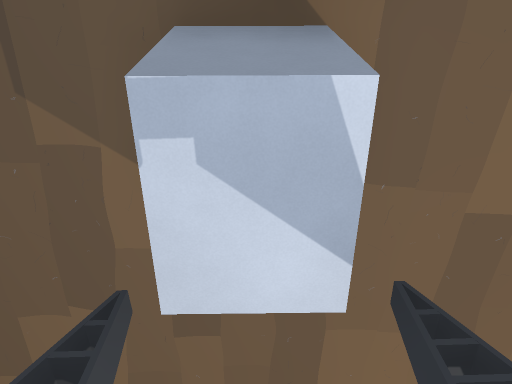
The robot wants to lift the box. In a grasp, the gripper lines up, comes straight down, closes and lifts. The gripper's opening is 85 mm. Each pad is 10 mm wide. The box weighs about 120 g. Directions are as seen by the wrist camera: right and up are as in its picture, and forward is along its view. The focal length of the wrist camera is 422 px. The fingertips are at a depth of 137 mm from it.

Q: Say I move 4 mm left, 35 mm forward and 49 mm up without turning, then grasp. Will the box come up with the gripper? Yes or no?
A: Yes

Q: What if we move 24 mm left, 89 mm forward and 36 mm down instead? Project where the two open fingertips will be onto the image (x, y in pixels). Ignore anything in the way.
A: (134, 324) and (293, 319)

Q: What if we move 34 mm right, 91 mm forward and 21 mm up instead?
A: (244, 218) and (401, 213)

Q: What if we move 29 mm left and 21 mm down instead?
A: (39, 365) and (301, 356)

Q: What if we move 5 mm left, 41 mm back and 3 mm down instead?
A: (52, 359) and (425, 347)

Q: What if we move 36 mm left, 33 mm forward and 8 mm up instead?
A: (64, 260) and (275, 253)

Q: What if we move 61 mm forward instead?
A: (168, 267) and (350, 261)
